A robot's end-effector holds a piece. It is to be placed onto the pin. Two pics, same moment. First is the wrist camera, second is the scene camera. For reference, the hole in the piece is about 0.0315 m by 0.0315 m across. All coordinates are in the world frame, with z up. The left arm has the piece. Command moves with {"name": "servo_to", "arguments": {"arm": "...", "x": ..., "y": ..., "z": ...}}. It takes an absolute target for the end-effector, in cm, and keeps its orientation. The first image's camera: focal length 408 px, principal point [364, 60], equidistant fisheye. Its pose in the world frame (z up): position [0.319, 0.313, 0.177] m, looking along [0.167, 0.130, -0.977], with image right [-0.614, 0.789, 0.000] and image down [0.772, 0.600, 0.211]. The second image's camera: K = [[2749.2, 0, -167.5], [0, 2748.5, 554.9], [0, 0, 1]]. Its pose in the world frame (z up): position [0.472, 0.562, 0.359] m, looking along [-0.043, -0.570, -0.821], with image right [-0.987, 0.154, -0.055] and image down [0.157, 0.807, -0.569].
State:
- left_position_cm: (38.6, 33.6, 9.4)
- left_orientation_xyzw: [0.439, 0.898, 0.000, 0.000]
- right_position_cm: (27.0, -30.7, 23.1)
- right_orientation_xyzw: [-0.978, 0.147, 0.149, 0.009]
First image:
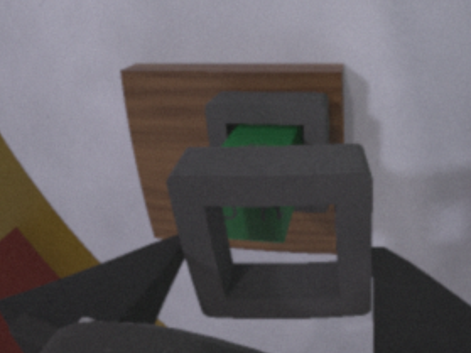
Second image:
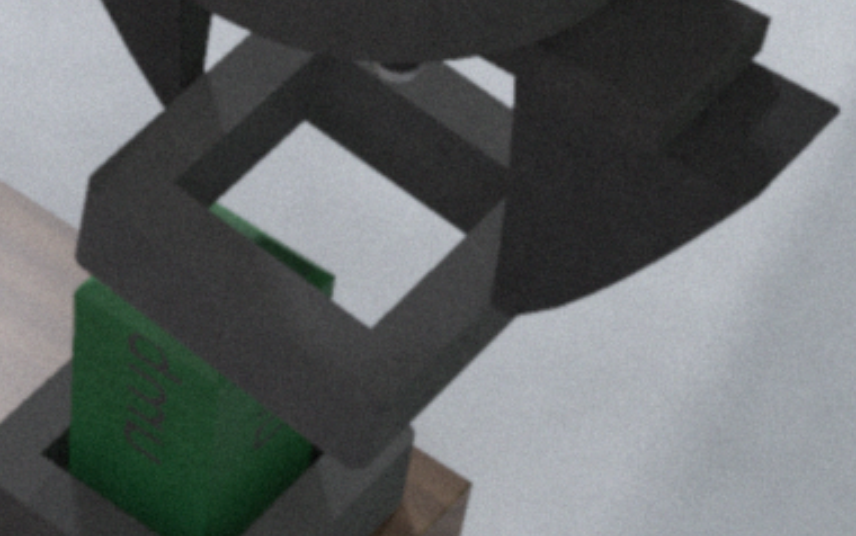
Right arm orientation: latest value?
[-0.978, 0.147, 0.149, 0.009]
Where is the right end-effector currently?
(27.0, -30.7, 23.1)
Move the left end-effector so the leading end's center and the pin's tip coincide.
{"name": "servo_to", "arguments": {"arm": "left", "x": 39.9, "y": 32.7, "z": 8.4}}
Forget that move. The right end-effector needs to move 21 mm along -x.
{"name": "servo_to", "arguments": {"arm": "right", "x": 24.9, "y": -30.7, "z": 23.1}}
